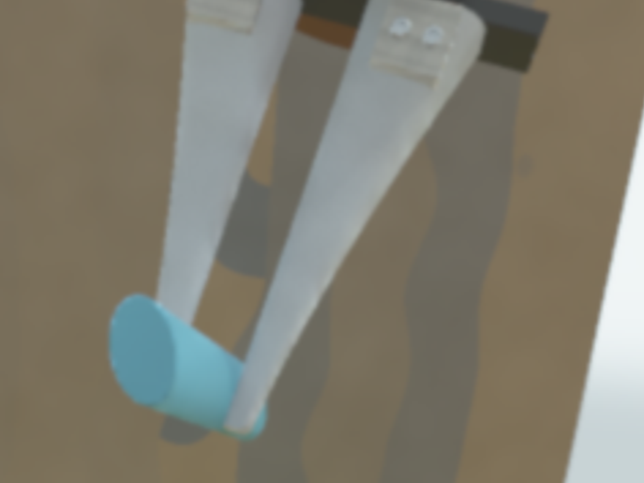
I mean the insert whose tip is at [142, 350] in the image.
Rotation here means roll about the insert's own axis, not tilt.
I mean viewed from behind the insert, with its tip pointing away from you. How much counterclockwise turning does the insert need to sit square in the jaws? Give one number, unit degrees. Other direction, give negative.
31
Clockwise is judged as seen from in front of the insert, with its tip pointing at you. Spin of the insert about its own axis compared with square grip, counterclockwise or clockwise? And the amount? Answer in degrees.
31° counterclockwise
